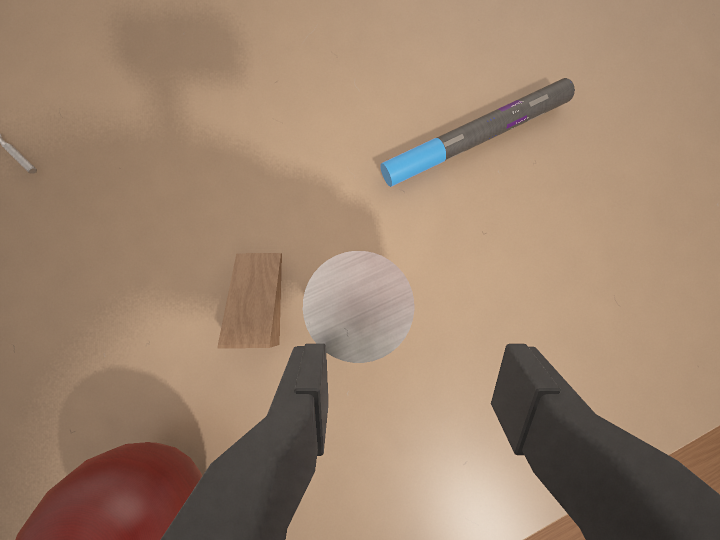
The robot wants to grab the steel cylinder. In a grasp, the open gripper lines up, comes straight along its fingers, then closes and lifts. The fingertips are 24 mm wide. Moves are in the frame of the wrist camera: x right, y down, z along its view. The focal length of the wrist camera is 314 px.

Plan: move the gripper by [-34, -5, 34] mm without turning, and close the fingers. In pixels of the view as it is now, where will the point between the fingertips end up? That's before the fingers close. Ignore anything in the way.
[321, 338]

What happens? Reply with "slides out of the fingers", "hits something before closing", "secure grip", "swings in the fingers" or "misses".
hits something before closing
